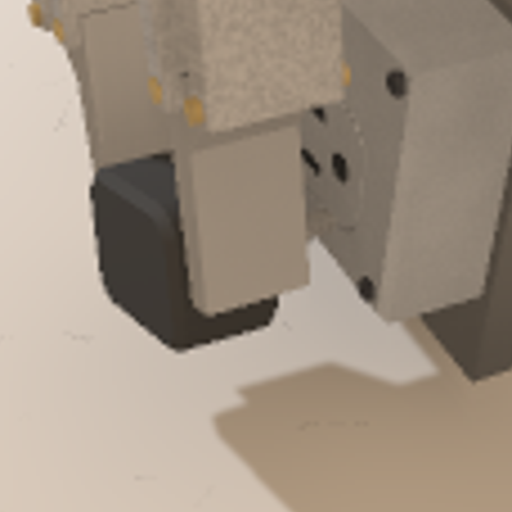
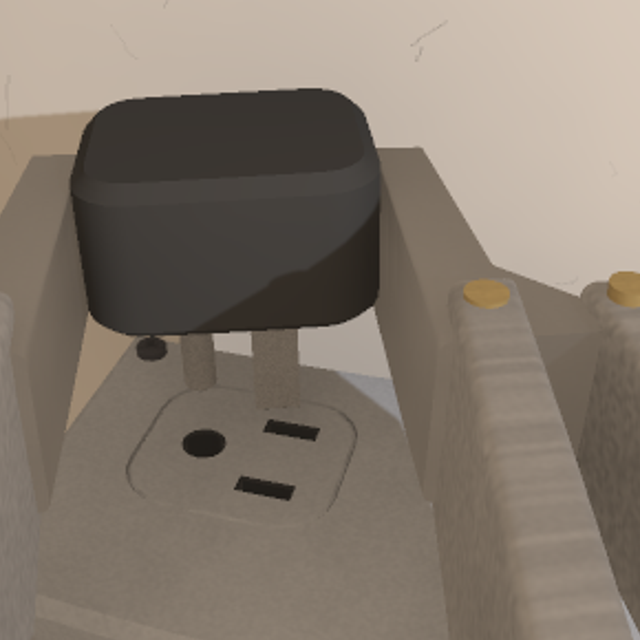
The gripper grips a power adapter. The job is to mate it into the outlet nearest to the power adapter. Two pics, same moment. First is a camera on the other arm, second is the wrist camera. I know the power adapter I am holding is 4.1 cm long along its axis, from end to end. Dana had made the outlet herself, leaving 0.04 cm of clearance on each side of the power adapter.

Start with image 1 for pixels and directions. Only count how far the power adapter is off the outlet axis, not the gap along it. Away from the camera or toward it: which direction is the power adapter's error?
Away from the camera.
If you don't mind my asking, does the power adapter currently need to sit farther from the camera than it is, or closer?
closer
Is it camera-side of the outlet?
No.
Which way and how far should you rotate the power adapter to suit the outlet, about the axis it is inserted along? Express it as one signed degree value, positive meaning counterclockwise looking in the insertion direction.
-20°
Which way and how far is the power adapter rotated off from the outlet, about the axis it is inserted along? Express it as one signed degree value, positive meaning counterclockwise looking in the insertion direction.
+20°
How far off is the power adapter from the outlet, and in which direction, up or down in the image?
11.0 mm down
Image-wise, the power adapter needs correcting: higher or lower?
Higher
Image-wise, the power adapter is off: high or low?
Low
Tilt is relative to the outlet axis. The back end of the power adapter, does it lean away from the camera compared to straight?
No
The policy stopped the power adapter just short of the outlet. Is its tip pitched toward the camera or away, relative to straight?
Its tip is pitched away from the camera.
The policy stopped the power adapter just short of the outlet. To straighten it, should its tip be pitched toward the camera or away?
Its tip should be pitched toward the camera.
